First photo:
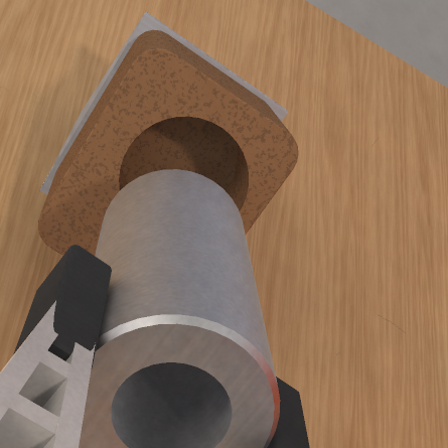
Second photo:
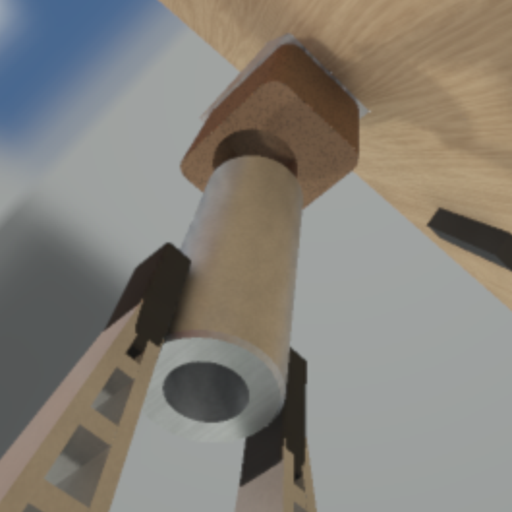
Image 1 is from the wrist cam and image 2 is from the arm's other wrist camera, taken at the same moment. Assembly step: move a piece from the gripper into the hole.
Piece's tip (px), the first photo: [172, 238]
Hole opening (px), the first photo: [184, 182]
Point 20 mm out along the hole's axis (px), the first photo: [188, 203]
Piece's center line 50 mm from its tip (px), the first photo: [172, 334]
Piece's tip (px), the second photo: [254, 198]
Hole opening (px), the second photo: [255, 167]
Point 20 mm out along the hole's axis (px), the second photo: [245, 194]
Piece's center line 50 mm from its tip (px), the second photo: [228, 302]
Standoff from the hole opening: 29 mm
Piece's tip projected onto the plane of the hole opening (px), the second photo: [267, 157]
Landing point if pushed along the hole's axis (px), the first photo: [168, 203]
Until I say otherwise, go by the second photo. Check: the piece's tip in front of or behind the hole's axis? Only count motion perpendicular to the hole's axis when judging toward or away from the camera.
In front
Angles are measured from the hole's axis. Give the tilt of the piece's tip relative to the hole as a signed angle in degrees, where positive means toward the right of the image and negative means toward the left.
-2°
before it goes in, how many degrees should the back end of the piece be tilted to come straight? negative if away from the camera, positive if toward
-2°
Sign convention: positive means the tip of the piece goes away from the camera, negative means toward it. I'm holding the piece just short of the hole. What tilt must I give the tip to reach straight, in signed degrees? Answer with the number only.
-2
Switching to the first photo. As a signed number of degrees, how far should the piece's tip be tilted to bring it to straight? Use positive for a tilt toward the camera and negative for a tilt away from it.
-2°
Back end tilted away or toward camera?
away
